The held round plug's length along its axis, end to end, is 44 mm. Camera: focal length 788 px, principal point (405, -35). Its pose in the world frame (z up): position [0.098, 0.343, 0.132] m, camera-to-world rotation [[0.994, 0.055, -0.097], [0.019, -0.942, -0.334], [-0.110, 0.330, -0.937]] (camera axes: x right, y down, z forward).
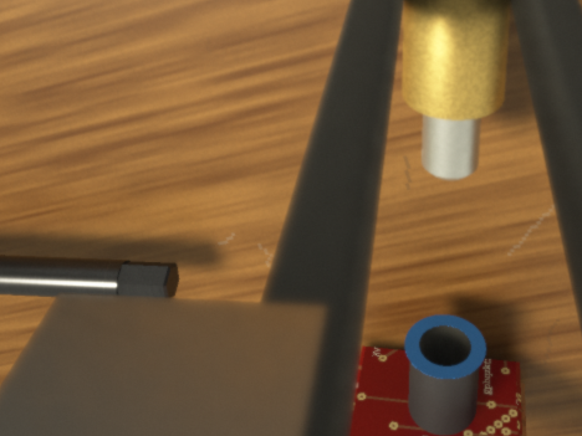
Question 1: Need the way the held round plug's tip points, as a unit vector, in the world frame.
[0.00, -1.00, 0.00]

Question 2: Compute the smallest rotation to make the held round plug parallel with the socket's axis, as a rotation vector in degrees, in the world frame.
[0, 0, 0]

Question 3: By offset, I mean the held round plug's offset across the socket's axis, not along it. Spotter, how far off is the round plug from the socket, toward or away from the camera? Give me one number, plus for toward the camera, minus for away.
+5.2 mm

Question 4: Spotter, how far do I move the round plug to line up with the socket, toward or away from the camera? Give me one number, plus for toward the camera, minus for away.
-5.2 mm

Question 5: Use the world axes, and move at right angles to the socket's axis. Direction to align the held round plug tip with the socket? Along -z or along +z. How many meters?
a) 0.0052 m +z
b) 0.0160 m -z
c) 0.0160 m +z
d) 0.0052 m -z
d

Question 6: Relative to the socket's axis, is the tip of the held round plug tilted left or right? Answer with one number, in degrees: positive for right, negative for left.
0

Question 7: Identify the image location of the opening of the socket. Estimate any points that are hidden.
(445, 345)

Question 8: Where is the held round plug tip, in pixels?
(449, 168)

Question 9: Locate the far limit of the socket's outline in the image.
(446, 325)

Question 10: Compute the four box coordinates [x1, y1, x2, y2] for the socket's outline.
[419, 325, 471, 366]

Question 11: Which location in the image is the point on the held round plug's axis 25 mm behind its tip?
(455, 31)

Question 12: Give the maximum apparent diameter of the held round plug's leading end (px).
40 px

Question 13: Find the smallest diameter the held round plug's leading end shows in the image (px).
23 px

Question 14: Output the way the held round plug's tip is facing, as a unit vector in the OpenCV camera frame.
[-0.02, 0.94, 0.33]

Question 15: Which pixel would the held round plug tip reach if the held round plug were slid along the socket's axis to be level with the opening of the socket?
(440, 367)
